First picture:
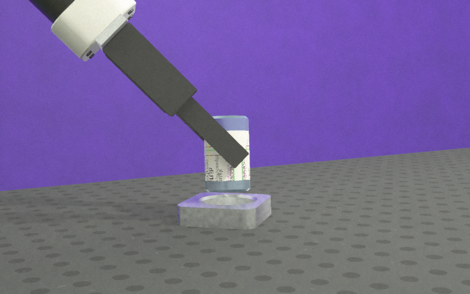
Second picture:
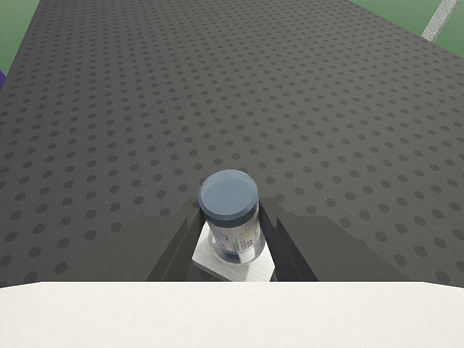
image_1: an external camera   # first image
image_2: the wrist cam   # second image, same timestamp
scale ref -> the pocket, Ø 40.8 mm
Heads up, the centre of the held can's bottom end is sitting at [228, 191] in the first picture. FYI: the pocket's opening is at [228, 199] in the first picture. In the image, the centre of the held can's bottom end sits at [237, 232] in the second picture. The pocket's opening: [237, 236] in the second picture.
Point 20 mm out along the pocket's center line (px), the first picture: [227, 173]
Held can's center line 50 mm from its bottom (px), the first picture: [226, 125]
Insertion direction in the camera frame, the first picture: [0.01, 1.00, 0.10]
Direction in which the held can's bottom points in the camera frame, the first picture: [0.03, 1.00, -0.02]
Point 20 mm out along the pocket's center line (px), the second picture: [237, 224]
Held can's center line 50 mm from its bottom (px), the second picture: [228, 197]
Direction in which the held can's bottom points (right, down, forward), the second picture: [0.12, 0.61, 0.78]
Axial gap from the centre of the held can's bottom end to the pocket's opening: 6 mm
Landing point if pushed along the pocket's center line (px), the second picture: [236, 236]
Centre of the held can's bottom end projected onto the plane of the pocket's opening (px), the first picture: [228, 199]
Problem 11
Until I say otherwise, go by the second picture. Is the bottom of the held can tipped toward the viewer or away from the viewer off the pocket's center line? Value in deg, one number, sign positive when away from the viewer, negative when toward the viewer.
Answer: 0
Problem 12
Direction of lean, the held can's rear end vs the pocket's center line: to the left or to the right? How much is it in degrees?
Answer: Left, 7°
